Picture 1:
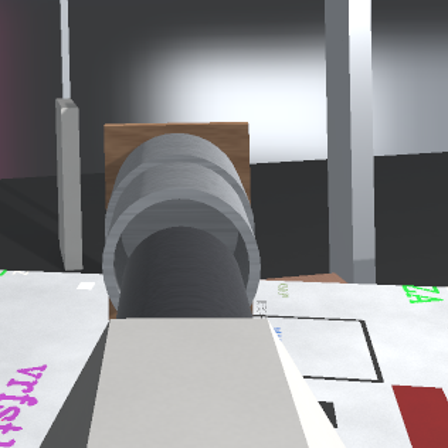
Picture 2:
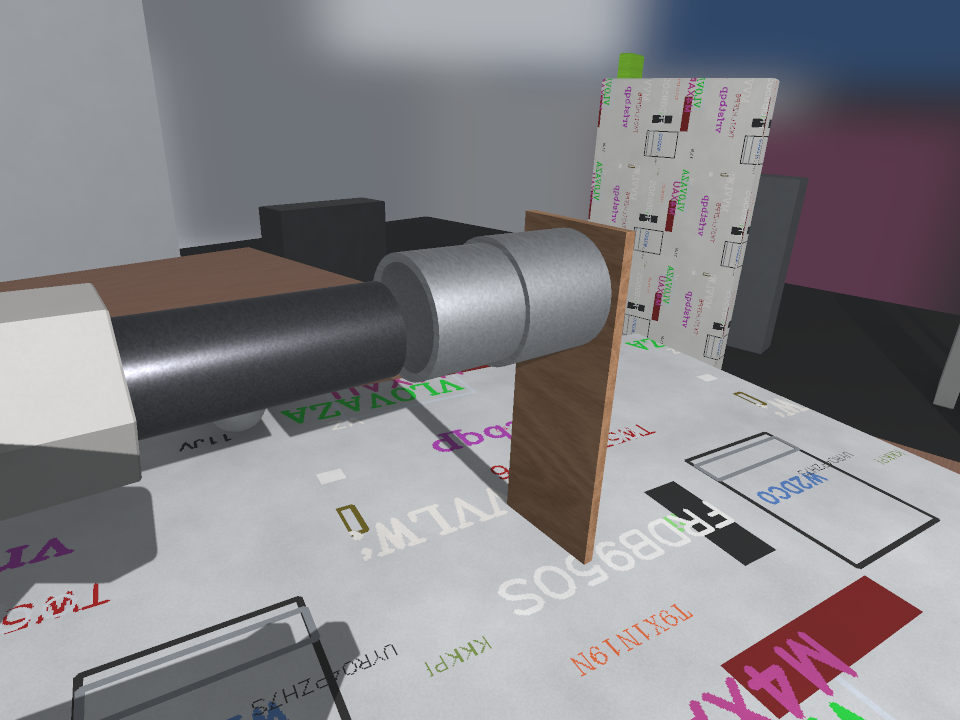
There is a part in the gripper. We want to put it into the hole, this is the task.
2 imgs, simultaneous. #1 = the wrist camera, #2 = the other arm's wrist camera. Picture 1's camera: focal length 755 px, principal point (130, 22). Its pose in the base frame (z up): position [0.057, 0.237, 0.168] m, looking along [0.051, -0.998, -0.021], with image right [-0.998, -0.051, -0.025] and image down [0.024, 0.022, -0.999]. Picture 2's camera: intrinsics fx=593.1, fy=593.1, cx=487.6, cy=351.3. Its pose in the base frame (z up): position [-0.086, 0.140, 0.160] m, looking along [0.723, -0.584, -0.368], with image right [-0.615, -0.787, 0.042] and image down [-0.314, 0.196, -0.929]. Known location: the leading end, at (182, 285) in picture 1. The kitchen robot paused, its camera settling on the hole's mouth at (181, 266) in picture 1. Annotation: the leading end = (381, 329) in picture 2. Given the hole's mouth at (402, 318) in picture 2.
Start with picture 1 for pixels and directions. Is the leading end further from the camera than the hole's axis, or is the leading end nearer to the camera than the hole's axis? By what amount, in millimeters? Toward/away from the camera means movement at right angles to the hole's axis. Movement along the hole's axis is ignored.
2.0 mm further
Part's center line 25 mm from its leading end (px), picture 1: (184, 332)
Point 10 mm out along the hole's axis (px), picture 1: (181, 281)
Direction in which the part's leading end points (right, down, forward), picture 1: [0.05, -0.02, 1.00]
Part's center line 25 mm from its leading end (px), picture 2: (294, 346)
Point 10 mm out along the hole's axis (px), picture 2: (371, 324)
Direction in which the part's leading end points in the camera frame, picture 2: [0.79, -0.19, 0.59]
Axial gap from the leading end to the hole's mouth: 7.0 mm
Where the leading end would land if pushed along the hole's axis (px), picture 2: (403, 325)
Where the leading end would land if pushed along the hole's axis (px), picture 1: (181, 275)
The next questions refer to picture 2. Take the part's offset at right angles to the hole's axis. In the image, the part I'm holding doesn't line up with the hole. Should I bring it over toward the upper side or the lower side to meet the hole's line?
upper
